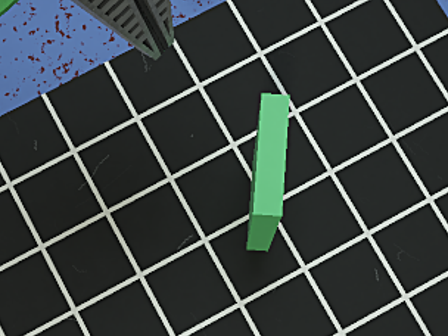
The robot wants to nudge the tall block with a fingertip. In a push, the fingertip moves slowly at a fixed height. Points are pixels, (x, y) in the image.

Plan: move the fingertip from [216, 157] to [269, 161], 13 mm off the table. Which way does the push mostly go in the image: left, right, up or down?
right

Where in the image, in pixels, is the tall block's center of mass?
[265, 183]

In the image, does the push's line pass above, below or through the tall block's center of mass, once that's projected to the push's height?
Above it

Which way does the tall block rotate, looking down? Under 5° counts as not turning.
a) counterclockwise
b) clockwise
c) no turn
b
